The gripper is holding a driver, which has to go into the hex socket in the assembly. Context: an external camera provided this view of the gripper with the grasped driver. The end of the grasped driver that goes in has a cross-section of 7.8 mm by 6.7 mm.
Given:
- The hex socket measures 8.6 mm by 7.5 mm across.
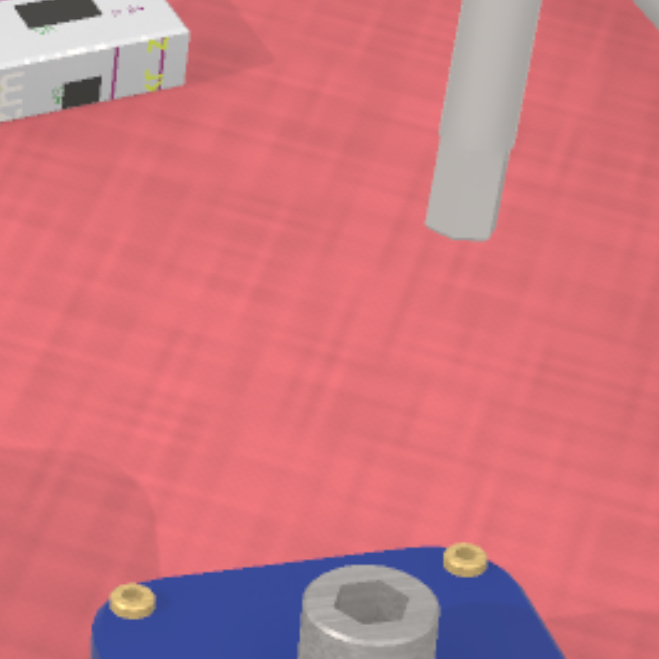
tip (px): (459, 230)
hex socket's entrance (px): (371, 602)
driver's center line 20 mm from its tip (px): (493, 44)
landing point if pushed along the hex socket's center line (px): (424, 554)
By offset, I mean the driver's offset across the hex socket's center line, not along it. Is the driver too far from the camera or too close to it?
Too far from the camera, by 10.0 mm.
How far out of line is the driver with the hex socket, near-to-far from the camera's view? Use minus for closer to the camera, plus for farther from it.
+10.0 mm
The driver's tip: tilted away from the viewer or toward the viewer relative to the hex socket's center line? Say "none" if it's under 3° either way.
toward
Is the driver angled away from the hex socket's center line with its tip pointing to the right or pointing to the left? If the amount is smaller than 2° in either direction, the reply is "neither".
left
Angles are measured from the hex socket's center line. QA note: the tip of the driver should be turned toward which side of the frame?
Right
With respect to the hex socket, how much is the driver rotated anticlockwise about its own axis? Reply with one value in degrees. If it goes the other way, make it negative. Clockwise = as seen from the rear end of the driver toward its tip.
-2
